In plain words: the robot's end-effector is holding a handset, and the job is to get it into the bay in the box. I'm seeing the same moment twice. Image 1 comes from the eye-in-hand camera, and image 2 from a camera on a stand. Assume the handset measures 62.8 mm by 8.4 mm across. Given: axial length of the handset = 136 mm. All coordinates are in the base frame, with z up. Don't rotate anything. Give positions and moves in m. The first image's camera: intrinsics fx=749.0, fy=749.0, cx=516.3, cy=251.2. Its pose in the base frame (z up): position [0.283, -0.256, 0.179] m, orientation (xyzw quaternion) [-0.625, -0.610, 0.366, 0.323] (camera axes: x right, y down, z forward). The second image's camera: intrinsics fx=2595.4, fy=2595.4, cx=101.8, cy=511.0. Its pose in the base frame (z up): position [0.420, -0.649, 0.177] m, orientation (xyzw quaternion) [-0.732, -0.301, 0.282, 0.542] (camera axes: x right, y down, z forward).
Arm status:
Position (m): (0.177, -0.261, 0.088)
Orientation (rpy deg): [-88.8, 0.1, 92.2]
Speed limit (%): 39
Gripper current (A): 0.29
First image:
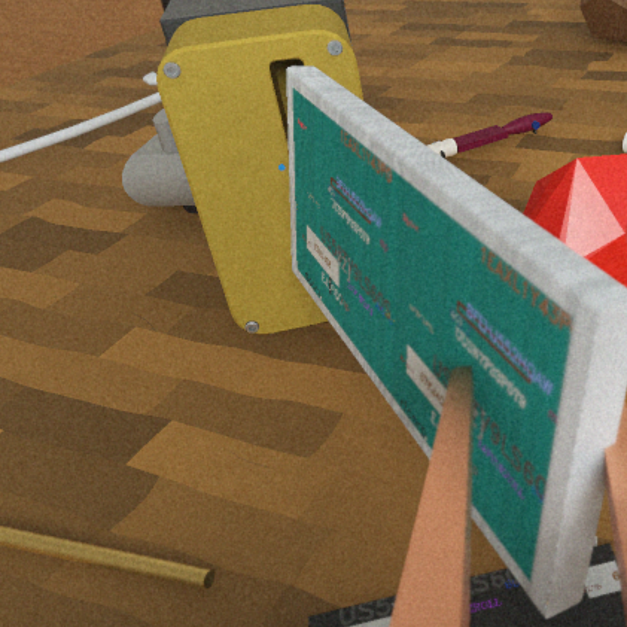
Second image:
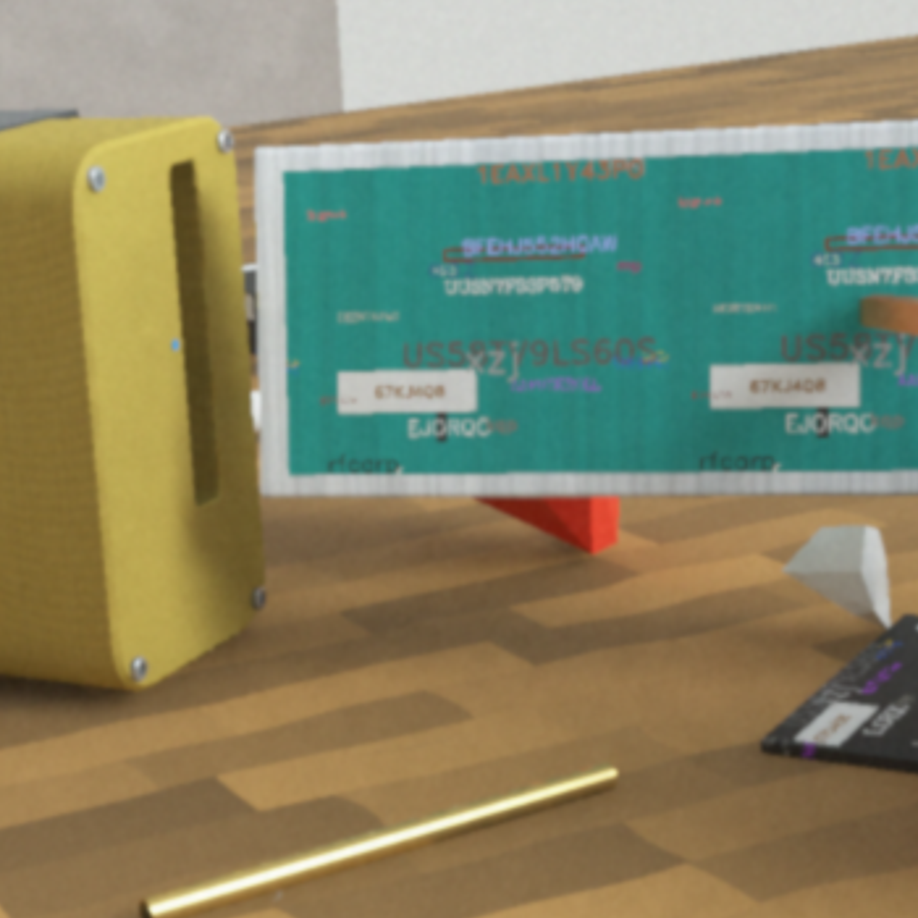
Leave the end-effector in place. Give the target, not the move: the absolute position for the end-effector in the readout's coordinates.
(0.177, -0.261, 0.088)
